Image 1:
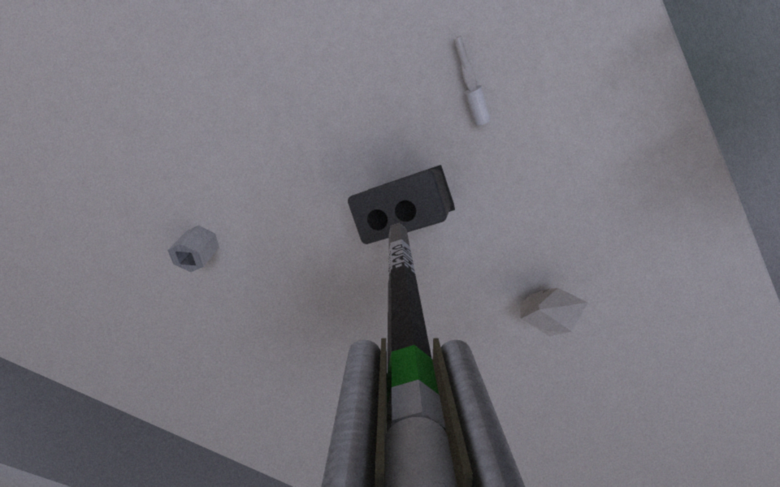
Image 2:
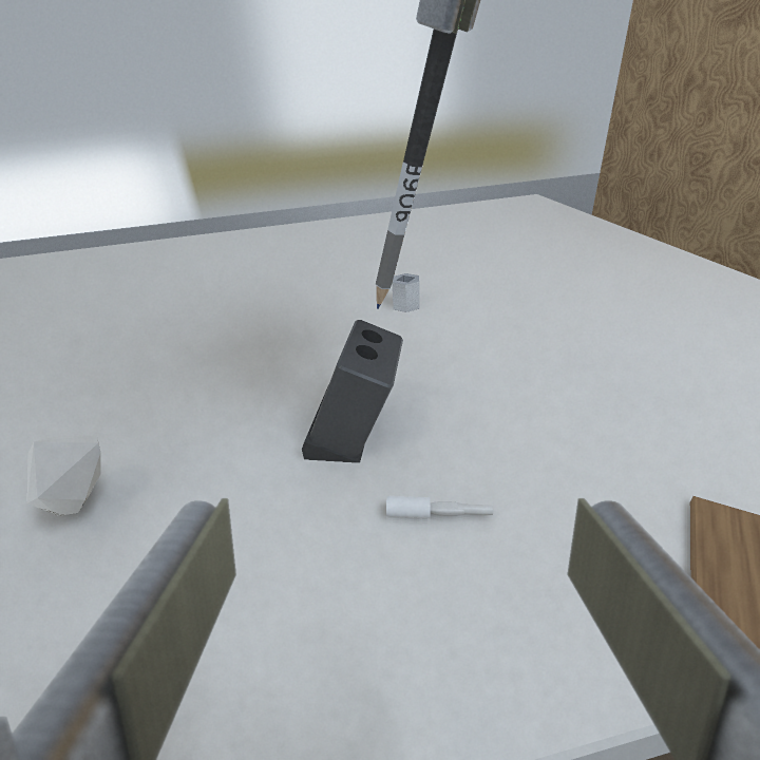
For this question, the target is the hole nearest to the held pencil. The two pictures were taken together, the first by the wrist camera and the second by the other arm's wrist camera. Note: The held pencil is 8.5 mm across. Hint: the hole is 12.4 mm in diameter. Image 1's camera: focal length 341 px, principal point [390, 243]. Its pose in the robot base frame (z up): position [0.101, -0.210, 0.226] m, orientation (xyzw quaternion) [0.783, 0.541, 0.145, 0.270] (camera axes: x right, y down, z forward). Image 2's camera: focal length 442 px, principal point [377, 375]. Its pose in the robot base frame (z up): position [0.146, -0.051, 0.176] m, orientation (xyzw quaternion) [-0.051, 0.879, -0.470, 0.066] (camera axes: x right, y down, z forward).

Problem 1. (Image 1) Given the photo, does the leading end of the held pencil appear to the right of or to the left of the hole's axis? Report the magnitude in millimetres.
right, 0.1 mm

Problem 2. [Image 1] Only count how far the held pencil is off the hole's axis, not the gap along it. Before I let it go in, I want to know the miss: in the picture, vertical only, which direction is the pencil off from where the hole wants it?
Down

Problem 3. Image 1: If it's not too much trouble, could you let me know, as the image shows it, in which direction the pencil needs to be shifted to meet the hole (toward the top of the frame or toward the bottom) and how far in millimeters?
Toward the top of the frame, 3.5 mm

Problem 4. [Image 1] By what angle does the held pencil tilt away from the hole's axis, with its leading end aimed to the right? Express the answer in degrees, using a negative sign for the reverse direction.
-12

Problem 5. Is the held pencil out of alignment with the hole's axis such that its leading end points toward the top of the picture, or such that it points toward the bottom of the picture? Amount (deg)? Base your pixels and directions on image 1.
up, 3°

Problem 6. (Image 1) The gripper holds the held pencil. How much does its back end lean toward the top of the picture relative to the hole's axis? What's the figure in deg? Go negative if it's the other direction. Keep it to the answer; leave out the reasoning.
-3
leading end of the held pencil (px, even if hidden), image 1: [396, 224]
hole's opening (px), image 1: [405, 211]
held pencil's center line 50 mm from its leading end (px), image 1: [399, 256]
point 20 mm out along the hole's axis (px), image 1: [398, 216]
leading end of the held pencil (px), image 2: [377, 308]
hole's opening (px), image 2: [366, 352]
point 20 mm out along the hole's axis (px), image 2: [379, 321]
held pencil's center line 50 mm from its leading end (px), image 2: [400, 213]
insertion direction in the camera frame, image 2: [-0.34, 0.75, 0.57]
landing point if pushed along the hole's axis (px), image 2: [361, 348]
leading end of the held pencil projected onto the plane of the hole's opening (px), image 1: [405, 217]
